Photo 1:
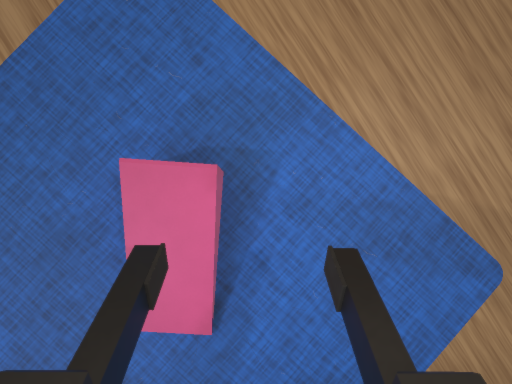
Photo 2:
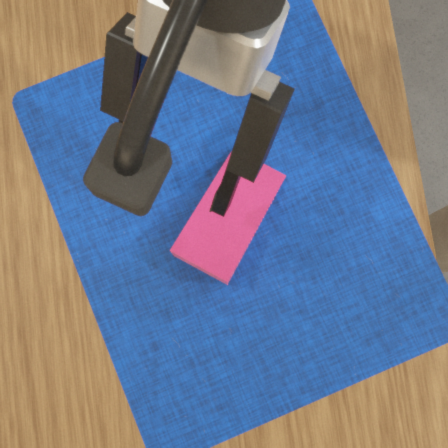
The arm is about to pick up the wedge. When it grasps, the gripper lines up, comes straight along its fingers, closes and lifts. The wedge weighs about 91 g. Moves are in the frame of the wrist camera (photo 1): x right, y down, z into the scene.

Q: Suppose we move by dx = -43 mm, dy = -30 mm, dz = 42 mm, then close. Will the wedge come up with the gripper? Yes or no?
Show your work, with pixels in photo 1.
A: Open fingertips: (112, 182) and (229, 185)
Their height above the table: 23 mm
Way in: clear.
The fingers overlap it by 13 mm from their tips.
Width at the pads: 48 mm
Once gripped, the pads press on it head-on.
Weight: about 91 g
Center of mass: (175, 228)
The pads can hold that.
Answer: Yes
